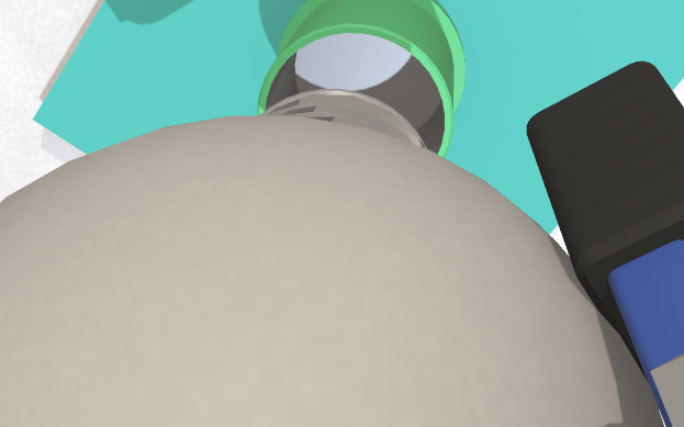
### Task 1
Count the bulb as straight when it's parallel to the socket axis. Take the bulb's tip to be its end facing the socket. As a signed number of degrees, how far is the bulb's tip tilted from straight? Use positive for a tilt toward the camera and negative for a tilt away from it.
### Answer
-3°

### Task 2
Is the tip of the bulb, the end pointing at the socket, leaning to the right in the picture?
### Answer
No

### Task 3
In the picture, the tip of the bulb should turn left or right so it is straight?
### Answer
right
